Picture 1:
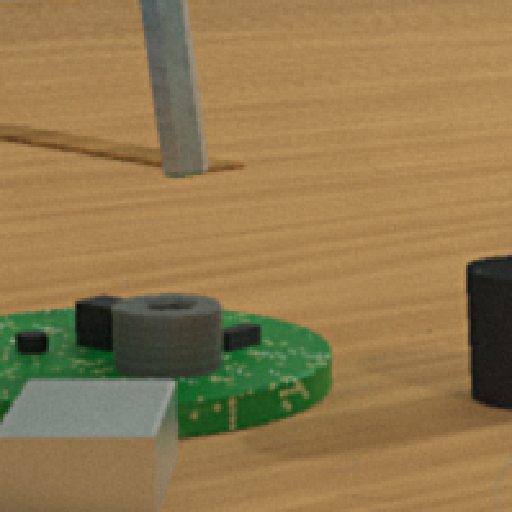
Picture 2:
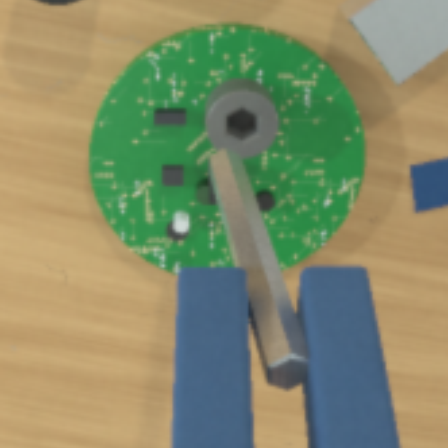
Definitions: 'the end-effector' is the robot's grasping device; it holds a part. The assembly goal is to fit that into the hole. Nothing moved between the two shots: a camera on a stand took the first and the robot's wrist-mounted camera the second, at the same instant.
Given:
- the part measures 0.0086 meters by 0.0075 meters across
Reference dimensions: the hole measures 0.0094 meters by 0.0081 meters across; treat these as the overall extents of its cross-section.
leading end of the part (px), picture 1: [186, 173]
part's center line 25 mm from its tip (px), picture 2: [241, 216]
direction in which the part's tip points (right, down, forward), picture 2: [-0.13, -0.50, 0.86]

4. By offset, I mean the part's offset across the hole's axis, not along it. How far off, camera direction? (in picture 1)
4.7 mm too far from the camera.

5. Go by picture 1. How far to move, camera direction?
4.7 mm toward the camera.
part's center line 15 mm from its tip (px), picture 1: [175, 90]

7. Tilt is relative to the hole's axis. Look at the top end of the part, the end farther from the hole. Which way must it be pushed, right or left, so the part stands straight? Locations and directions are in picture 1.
Right

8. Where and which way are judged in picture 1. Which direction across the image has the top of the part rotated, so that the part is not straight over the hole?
Left
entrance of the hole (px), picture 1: [167, 304]
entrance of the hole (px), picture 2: [242, 125]
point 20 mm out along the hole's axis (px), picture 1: [165, 193]
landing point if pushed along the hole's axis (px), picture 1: [189, 298]

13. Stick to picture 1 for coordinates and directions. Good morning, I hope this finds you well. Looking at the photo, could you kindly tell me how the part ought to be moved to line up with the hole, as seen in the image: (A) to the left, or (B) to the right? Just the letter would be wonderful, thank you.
A
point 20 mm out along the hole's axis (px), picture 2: [248, 155]
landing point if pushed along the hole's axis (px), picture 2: [219, 127]
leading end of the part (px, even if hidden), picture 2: [224, 162]
